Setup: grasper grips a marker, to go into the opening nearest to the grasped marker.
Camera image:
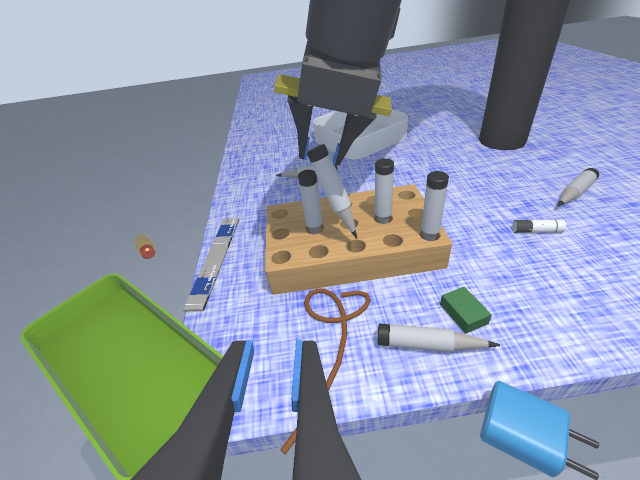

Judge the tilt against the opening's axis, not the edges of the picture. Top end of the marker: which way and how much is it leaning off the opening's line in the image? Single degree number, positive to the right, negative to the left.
-20°

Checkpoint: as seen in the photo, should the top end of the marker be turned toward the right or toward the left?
right

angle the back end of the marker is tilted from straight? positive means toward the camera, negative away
-15°
